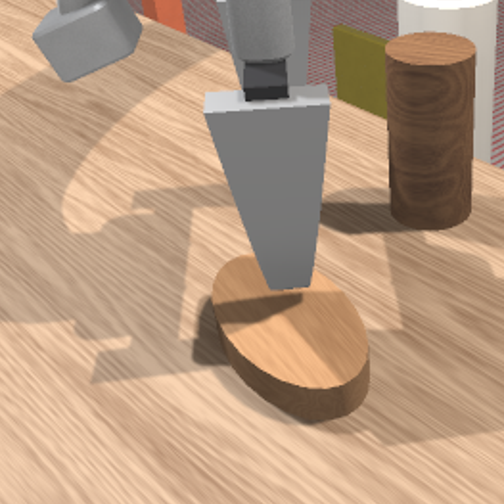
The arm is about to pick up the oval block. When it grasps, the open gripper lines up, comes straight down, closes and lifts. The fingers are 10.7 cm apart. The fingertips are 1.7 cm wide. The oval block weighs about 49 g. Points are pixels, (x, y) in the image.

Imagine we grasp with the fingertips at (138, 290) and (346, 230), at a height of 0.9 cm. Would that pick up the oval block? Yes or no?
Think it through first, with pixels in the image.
Way in: clear.
The fingers overlap it by 0.8 cm from their tips.
They only catch its edge, so the first finger pushes it aside.
Answer: No
